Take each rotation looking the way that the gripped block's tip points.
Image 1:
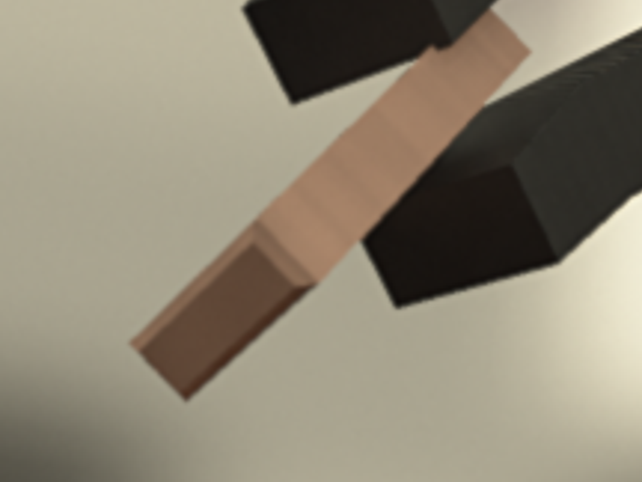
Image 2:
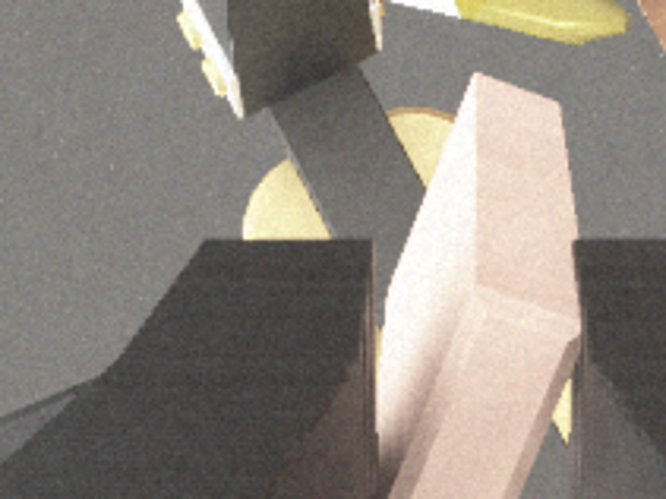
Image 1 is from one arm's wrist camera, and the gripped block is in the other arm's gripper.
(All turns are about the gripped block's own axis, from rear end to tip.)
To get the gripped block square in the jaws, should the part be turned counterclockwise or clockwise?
Counterclockwise
